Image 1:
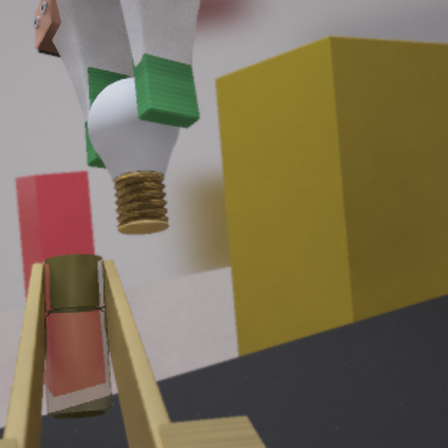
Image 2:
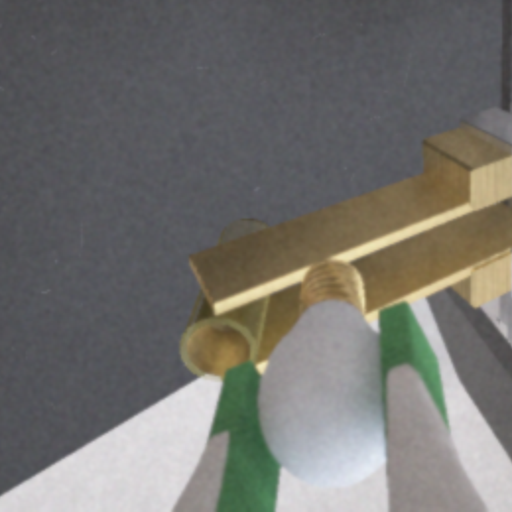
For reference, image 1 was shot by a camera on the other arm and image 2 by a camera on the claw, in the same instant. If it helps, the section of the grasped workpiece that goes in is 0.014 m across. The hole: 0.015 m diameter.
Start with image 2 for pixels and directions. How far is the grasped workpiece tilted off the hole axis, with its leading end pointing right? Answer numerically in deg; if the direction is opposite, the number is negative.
-2

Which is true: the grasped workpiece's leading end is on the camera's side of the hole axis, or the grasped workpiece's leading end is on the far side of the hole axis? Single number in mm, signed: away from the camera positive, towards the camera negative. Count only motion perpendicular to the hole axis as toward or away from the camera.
-24

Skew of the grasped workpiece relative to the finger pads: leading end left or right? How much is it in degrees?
left, 2°

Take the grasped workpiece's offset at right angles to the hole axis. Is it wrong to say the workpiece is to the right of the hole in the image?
No

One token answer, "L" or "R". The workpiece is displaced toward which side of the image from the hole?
R
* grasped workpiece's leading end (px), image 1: x=143, y=229
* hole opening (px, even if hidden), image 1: x=73, y=260
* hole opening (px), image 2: x=218, y=350
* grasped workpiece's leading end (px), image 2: x=332, y=283
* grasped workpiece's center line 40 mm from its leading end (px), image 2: x=332, y=449
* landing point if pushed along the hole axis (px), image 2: x=332, y=279
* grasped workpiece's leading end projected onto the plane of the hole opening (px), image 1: x=144, y=235

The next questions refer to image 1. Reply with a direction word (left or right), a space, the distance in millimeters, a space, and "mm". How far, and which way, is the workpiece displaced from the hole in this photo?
right 21 mm
